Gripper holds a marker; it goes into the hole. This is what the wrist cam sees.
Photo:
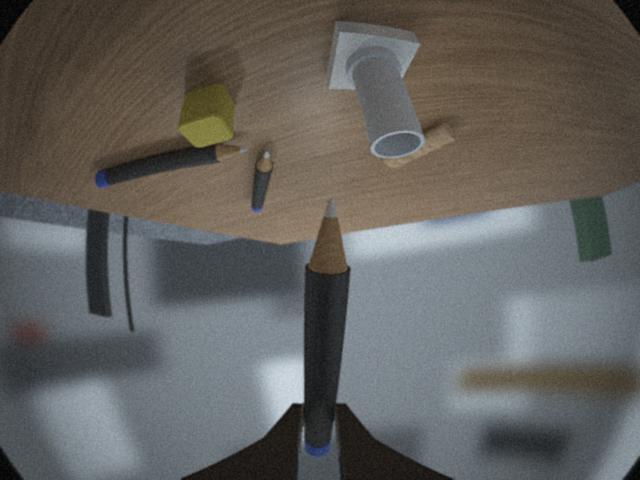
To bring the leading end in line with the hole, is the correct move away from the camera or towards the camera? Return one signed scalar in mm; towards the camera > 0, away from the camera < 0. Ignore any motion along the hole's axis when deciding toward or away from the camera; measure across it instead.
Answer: -10.5
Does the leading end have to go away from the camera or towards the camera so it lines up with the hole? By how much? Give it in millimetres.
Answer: Away, 10.5 mm
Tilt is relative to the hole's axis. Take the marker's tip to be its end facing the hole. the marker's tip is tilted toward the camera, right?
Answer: yes
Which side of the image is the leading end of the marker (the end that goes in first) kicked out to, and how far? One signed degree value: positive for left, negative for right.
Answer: -13.6°
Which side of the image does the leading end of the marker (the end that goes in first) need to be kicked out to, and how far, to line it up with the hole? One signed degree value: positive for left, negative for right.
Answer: 13.6°
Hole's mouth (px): (397, 145)
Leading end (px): (331, 198)
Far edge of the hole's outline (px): (397, 156)
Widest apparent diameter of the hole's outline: 47 px
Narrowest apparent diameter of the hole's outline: 22 px
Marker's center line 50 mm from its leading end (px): (323, 338)
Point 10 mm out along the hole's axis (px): (404, 169)
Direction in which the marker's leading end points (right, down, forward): [0.05, -0.97, -0.22]
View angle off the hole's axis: 62.6 degrees
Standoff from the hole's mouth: 19.6 mm
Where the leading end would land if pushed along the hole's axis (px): (323, 144)
